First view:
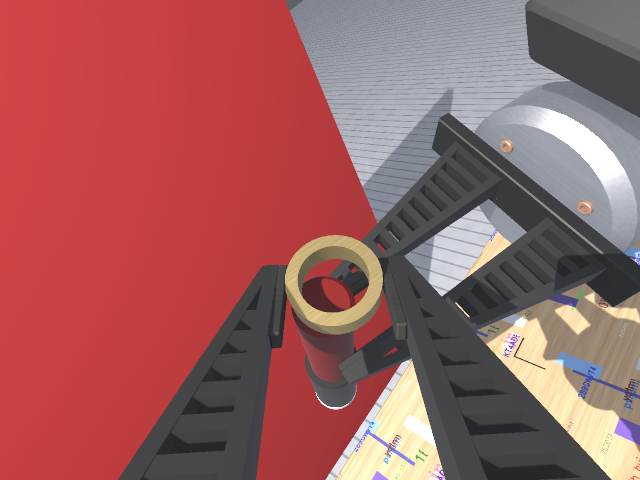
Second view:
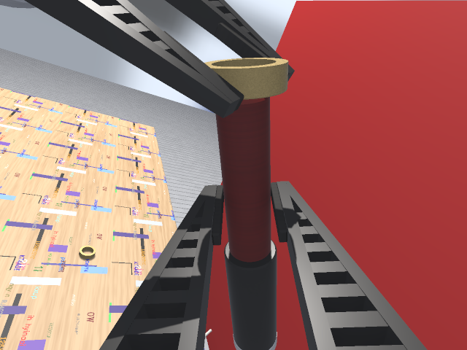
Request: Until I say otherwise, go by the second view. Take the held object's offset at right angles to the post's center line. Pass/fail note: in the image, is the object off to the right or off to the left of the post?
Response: Off to the right

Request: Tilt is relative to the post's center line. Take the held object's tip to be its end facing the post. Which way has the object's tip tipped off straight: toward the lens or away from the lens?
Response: Toward the lens, by 3°.

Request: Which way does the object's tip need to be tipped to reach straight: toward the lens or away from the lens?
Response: Away from the lens, by 3°.

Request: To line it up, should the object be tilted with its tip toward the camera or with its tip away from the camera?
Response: Tilt it 3° with its tip away from the camera.

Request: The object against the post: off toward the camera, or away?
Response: toward the camera
